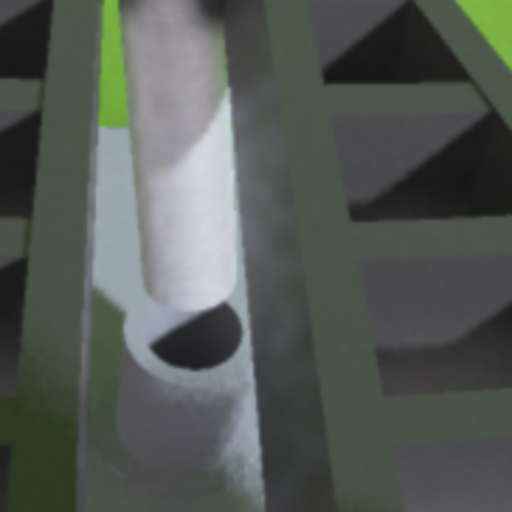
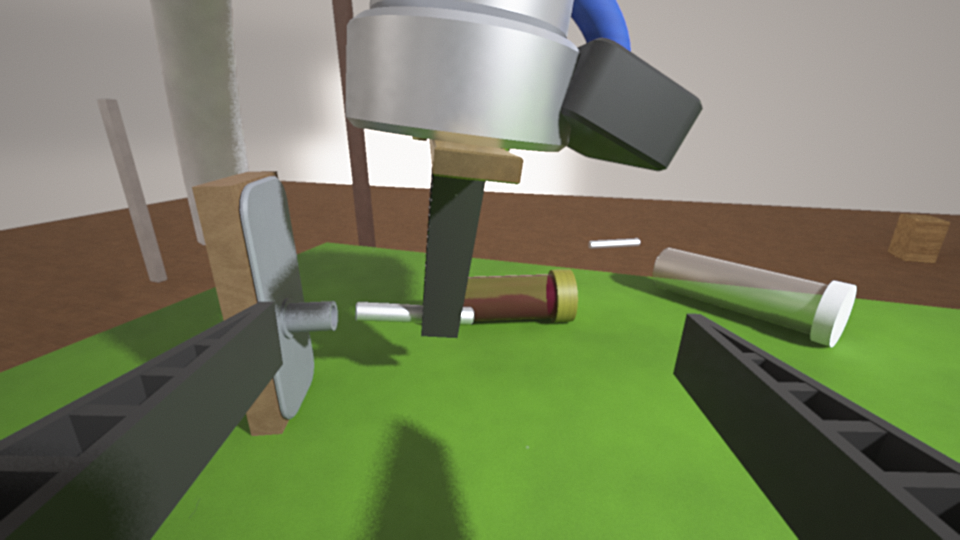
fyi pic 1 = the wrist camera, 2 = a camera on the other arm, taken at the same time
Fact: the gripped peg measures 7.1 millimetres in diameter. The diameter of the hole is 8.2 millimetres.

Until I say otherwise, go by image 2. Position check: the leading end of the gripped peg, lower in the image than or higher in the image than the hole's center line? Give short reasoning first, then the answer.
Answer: Tip at (355, 311), hole at (333, 315)
Gap along the axis ≈ 8.3 mm
Pushed straight in, it lands at (334, 312)
Its miss has a component of 3.4 px up in the image
Scale that way ≈ 2.59 px/mm
Offset = 3.4 / 2.59 = 1.3 mm
Final answer: higher

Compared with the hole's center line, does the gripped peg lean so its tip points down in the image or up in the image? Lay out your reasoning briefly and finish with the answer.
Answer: Tip at (355, 311)
30 mm back along its center line: (432, 314)
If it were straight, that would be at (433, 307)
The difference has a component of 6.9 px down in the image
At about 2.5 px/mm, that's 6.9 / 2.5 = 2.8 mm
Its tail end leans asin(2.8 / 30) = 5° that way, so its tip points up in the image
Final answer: up

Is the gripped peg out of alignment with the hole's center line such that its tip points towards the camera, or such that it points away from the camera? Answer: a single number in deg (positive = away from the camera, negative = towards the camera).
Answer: -10
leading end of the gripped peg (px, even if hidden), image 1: (190, 283)
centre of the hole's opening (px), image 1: (193, 329)
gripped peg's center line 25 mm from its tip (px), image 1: (173, 24)
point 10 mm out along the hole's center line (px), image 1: (203, 261)
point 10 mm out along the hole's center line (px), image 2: (360, 314)
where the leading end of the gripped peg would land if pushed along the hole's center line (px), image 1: (181, 339)

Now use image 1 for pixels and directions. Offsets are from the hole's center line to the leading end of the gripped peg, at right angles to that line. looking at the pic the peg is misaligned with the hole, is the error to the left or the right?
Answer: to the left
